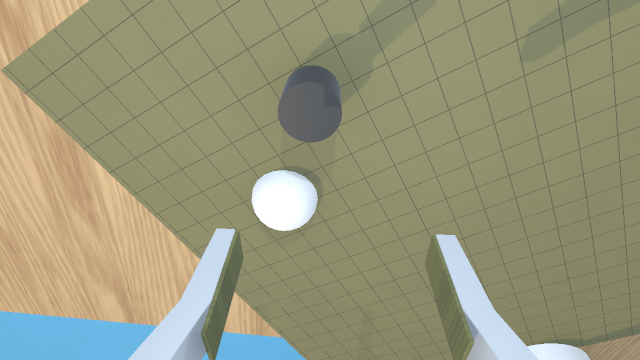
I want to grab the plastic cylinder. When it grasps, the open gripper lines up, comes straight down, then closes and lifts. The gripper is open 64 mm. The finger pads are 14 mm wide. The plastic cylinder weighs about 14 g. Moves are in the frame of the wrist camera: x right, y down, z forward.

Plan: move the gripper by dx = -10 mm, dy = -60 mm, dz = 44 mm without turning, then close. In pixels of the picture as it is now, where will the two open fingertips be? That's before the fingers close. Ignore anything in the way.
(241, 99) and (377, 102)

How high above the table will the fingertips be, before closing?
12 mm

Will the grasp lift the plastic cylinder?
Yes.
